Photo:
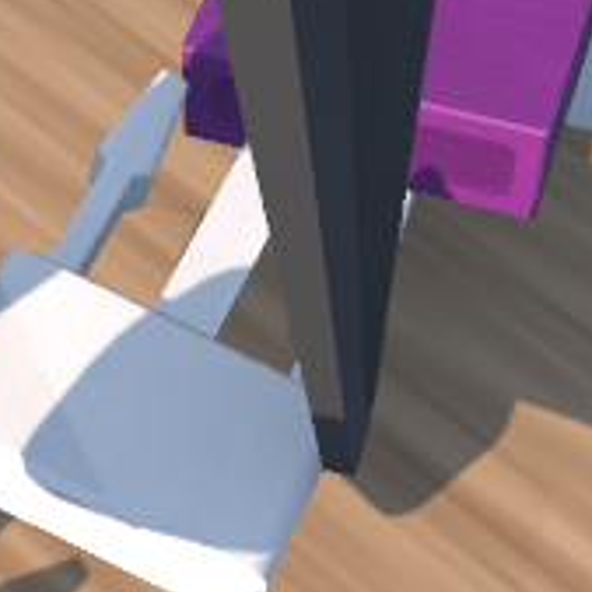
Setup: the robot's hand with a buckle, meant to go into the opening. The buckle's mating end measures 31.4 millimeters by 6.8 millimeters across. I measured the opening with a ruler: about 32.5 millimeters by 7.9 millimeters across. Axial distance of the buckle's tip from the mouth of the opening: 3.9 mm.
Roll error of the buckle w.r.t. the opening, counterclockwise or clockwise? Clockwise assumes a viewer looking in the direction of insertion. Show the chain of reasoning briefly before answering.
Across its tip, its midline runs from x=155, y=89 to x=405, y=213
Matched to the opening, that would run from x=152, y=111 to x=411, y=192
So it's rolled about 14° clockwise
So: Clockwise
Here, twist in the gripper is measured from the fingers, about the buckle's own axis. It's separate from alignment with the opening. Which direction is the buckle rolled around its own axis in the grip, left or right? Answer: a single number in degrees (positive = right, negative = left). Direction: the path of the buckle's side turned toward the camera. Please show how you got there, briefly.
Across its tip, its midline runs from x=155, y=89 to x=405, y=213
Square in the fingers, that would run from x=152, y=111 to x=411, y=192
So it's rolled about 14° right
So: +14
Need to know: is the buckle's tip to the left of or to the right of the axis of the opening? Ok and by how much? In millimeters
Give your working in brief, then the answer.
Tip at x=280, y=151, opening at x=359, y=136
Gap along the axis ≈ 3.9 mm
Pushed straight in, it lands at x=291, y=124
Its miss has a component of 67.0 px left
Scale that way ≈ 9.8 px/mm
Offset = 67.0 / 9.8 = 6.8 mm
So: Left, 6.8 mm
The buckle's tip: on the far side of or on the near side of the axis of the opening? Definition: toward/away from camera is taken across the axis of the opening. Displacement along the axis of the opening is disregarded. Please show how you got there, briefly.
Tip at x=280, y=151, opening at x=359, y=136
Gap along the axis ≈ 3.9 mm
Pushed straight in, it lands at x=291, y=124
Its miss has a component of 14.5 px to the far side
Scale that way ≈ 6.45 px/mm
Offset = 14.5 / 6.45 = 2.2 mm
So: Far side
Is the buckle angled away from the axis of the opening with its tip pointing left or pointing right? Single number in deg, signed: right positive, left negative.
+5
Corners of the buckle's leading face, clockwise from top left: x=161, y=69, x=414, y=193, x=395, y=231, x=149, y=110
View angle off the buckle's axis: 51°
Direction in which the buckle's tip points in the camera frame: [0.37, -0.76, 0.54]
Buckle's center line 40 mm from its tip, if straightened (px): x=149, y=464
